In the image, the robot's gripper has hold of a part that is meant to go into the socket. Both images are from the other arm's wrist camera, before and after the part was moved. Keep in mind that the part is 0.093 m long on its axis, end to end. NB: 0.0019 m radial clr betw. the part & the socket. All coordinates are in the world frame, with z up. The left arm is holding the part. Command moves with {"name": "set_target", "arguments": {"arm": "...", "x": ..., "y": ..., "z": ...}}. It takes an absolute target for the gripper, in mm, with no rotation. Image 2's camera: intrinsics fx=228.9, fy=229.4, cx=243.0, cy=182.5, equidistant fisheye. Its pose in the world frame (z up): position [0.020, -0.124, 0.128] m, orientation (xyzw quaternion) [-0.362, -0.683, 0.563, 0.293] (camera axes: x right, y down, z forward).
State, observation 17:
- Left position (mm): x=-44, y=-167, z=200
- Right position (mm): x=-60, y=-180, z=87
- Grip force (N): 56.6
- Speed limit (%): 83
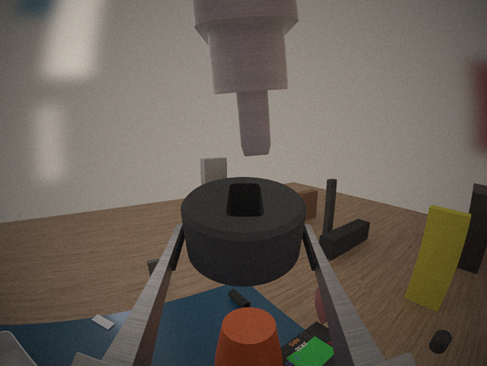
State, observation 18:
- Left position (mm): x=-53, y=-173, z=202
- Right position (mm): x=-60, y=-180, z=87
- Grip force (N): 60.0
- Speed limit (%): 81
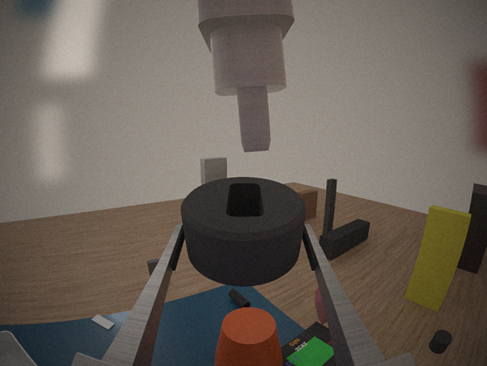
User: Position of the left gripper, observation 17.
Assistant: x=-44, y=-167, z=200
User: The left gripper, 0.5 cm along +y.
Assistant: {"name": "set_target", "arguments": {"arm": "left", "x": -53, "y": -168, "z": 202}}
